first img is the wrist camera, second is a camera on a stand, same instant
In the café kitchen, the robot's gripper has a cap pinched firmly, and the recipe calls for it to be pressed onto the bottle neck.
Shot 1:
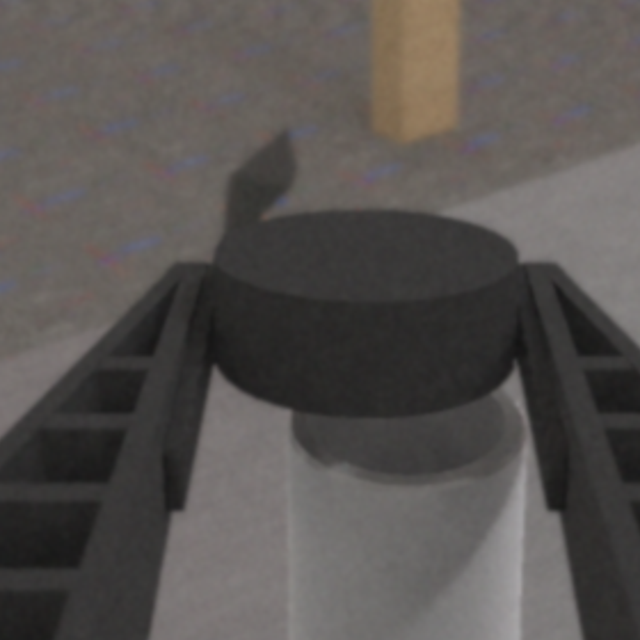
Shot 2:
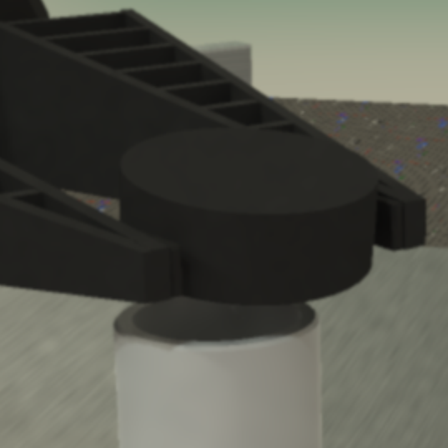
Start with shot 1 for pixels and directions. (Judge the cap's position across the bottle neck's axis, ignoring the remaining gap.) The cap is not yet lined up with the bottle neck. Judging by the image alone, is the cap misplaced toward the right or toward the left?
Toward the left
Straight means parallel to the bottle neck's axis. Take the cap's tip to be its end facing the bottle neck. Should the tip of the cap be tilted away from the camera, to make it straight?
Yes
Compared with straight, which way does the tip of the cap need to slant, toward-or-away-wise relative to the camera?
Away from the camera
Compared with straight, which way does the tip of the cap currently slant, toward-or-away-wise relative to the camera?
Toward the camera
